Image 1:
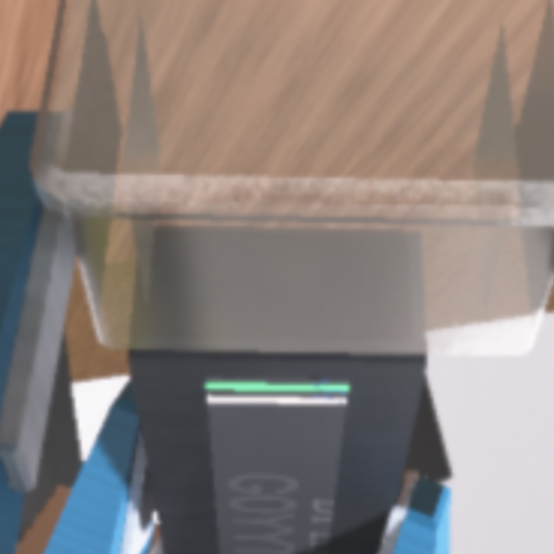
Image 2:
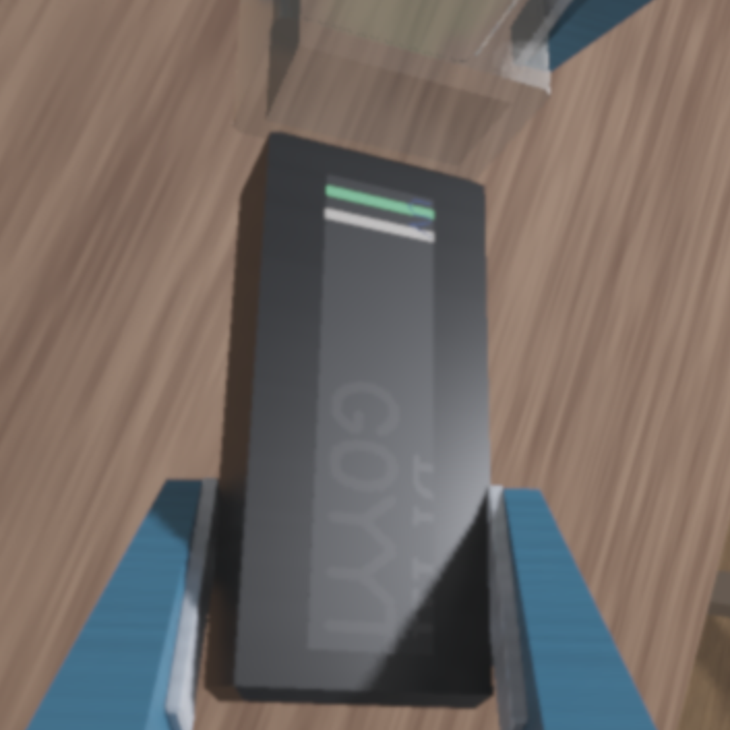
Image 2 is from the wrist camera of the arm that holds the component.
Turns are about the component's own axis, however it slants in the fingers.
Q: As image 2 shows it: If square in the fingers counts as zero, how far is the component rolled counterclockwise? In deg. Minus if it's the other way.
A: -21
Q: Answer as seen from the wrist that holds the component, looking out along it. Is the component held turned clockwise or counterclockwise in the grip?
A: clockwise
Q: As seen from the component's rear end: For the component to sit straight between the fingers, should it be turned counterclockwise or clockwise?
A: counterclockwise
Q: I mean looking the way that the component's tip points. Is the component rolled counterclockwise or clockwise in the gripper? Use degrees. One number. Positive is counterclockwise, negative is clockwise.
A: -21
